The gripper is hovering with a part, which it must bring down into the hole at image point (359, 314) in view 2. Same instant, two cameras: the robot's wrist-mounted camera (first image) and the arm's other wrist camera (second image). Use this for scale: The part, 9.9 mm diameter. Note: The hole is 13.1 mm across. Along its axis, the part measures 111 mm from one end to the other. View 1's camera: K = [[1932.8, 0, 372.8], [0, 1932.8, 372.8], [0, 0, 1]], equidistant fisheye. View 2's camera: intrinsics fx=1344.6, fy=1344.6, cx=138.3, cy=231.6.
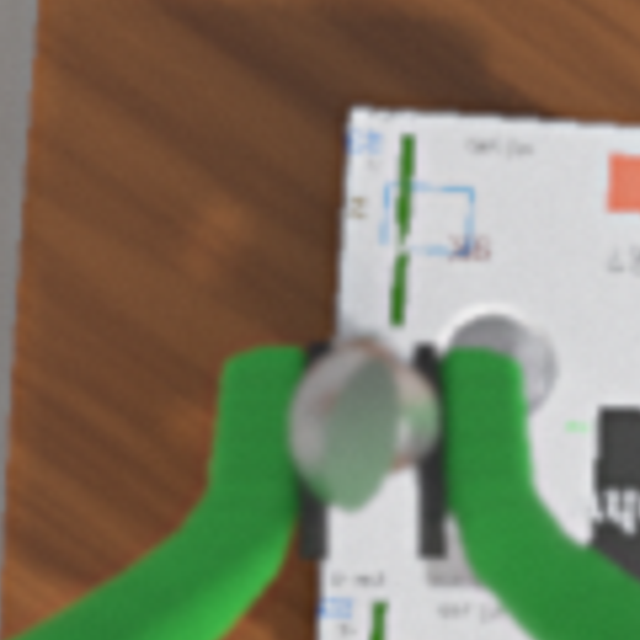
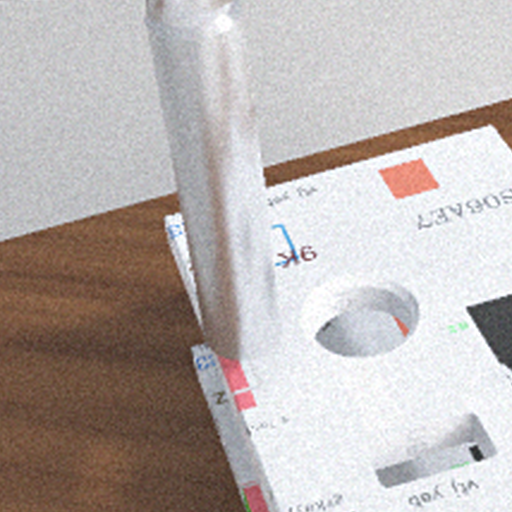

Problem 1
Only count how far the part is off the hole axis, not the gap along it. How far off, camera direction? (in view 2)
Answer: 4.3 mm too close to the camera.
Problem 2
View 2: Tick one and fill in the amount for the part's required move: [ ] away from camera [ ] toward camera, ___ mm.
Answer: Away from camera, 4.3 mm
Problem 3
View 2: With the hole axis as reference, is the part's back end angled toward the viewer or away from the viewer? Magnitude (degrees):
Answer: Toward, 2 deg
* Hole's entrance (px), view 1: [494, 365]
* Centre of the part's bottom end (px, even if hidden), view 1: [366, 366]
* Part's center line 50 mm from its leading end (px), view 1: [365, 386]
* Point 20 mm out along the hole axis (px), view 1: [506, 366]
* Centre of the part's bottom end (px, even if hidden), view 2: [244, 336]
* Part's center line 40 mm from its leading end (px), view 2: [204, 82]
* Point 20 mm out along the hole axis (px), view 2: [348, 196]
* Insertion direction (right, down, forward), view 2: [0.17, 0.75, 0.64]
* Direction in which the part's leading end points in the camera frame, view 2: [0.16, 0.72, 0.67]
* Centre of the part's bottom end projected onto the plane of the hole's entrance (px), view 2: [247, 352]
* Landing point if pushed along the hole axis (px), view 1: [366, 366]
